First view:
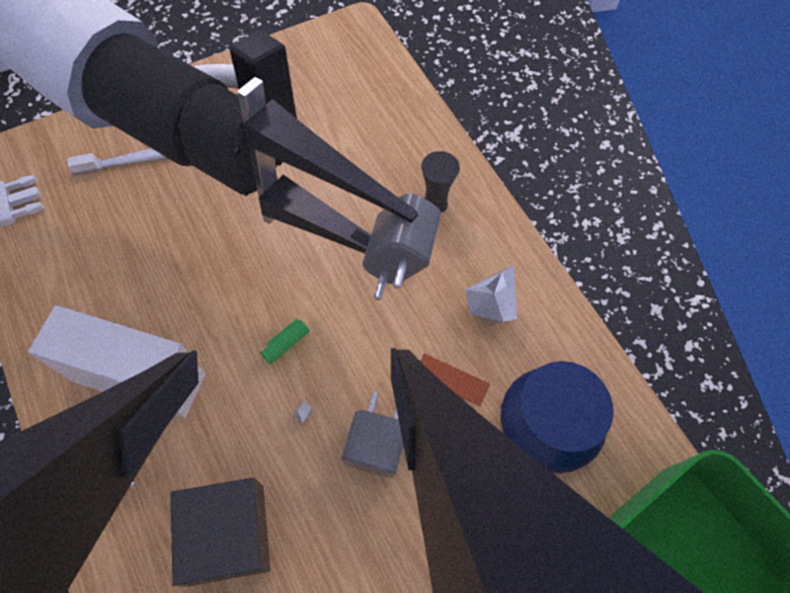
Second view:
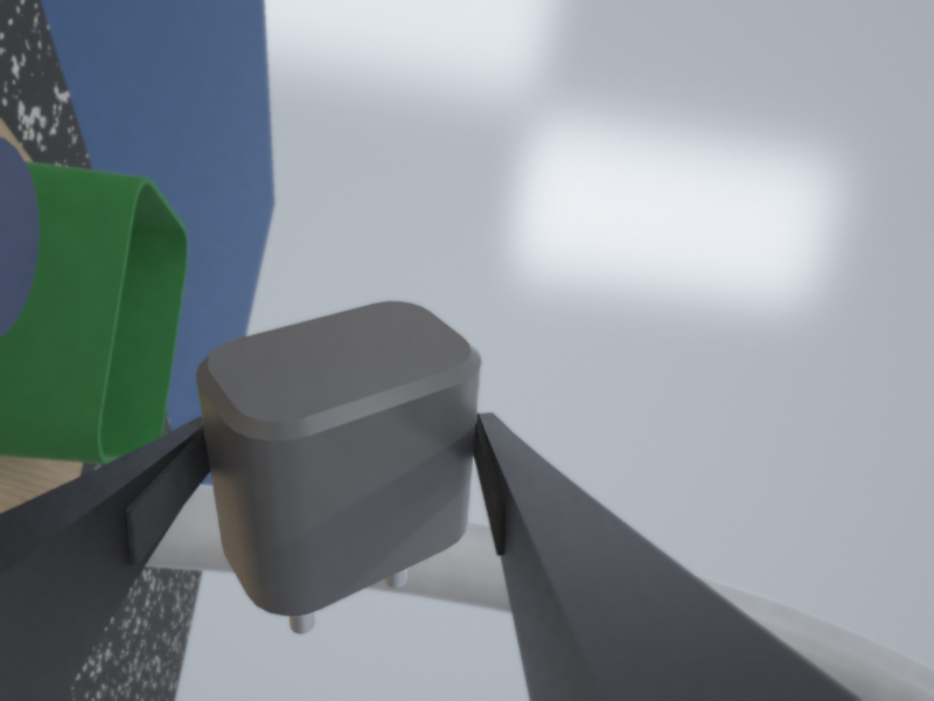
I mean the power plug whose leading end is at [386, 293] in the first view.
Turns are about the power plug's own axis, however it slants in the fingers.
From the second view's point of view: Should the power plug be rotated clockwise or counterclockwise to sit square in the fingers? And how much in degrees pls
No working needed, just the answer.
Clockwise, 32°

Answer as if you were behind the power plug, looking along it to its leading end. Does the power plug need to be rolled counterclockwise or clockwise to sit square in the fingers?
Clockwise
